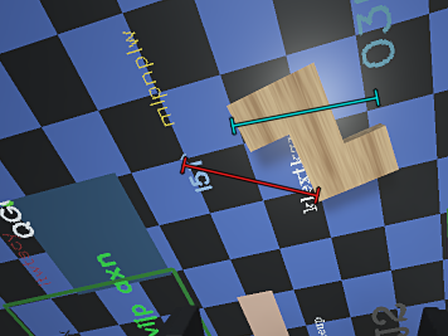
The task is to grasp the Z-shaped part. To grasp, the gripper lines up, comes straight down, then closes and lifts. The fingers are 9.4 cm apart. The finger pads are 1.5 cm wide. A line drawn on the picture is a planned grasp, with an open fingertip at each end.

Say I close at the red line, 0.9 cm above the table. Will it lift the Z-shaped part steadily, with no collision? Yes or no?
No
